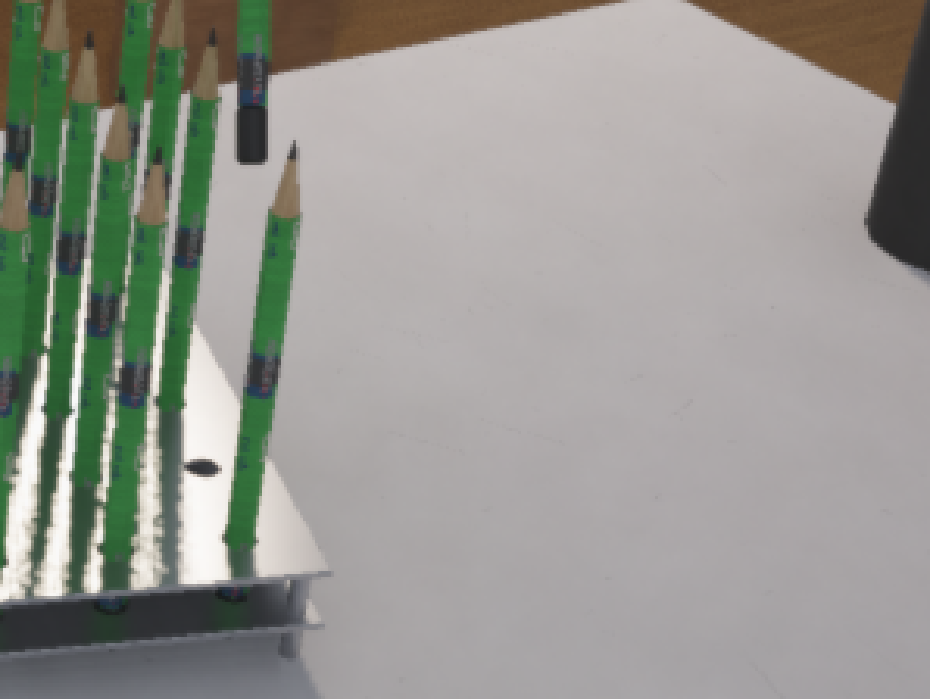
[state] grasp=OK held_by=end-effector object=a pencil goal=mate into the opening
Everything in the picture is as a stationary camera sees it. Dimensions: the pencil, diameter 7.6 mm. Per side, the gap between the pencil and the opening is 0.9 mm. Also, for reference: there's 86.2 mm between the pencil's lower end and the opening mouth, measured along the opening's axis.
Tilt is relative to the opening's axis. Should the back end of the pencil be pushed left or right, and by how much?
Right, 6°

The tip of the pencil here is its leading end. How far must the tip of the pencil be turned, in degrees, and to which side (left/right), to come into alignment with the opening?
6 degrees, left

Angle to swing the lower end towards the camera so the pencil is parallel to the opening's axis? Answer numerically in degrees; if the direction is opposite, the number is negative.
-31

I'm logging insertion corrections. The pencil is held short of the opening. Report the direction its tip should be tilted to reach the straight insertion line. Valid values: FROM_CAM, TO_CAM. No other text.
FROM_CAM

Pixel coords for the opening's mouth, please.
(203, 467)

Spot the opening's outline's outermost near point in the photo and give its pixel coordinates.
(201, 478)

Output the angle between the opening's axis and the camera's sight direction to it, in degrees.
56

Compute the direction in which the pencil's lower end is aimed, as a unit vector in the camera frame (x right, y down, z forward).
[-0.02, 1.00, -0.03]

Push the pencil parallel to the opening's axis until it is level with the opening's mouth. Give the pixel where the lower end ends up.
(211, 471)

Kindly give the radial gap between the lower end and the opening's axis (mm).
2.5
